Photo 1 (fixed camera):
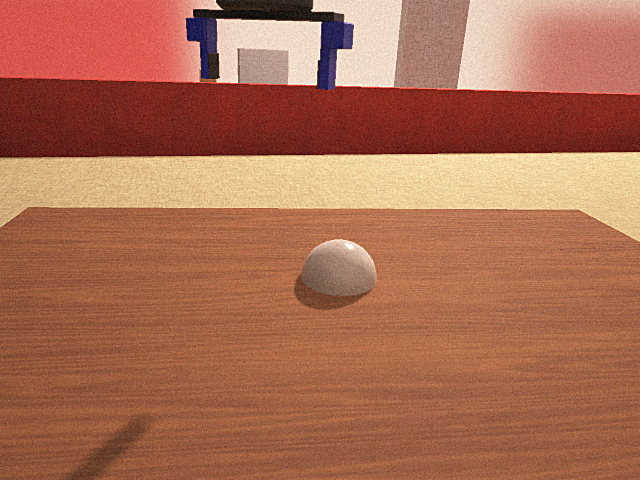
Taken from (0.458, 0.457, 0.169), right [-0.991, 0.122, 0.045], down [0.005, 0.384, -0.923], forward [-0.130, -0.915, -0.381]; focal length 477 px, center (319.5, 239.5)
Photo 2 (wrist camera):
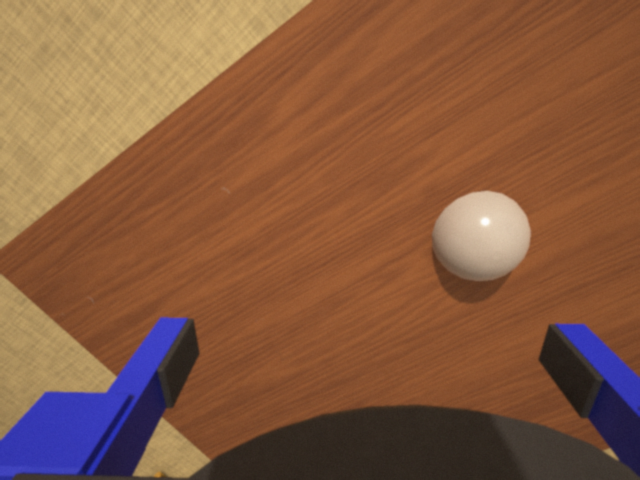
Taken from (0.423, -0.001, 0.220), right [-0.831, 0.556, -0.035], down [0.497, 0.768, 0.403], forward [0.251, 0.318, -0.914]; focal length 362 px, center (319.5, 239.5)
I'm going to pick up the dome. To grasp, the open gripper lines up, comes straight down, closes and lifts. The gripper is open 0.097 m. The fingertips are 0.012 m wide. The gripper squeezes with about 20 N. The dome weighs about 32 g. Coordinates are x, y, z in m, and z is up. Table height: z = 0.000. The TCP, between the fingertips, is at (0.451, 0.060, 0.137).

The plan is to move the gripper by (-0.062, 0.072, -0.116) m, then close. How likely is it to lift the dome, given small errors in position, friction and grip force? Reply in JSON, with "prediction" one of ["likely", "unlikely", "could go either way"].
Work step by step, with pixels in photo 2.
Open fingertips: (420, 249) and (585, 250)
Their height above the table: 0.021 m
Way in: clear.
The fingers overlap it by 0.009 m from their tips.
They meet a corner or a slope.
That's too steep for friction to hold.
Answer: {"prediction": "unlikely"}
